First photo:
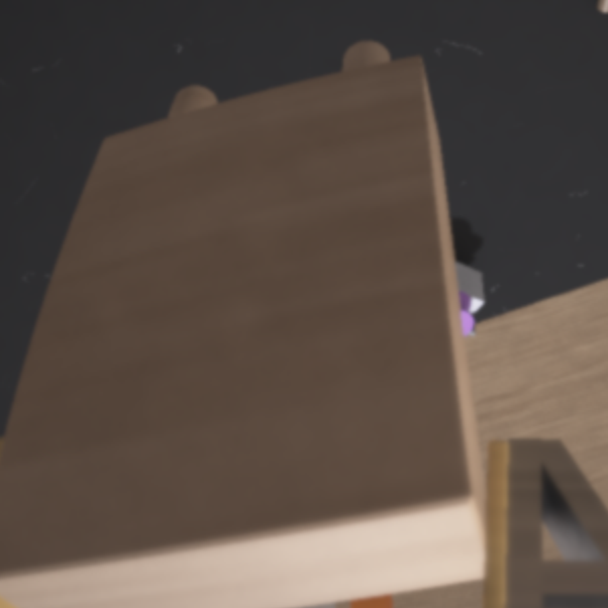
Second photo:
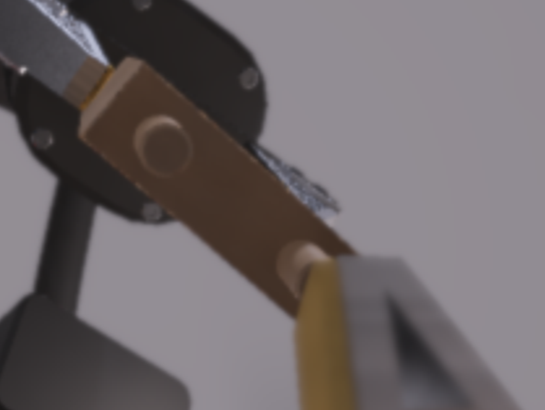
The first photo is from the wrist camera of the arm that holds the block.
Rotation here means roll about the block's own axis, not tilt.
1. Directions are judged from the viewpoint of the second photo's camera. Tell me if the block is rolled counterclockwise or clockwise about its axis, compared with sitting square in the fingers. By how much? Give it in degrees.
clockwise, 6°

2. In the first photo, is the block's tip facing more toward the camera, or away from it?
away

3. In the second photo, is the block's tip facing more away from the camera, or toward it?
toward

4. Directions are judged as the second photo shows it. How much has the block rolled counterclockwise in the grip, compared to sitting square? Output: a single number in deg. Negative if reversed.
-6
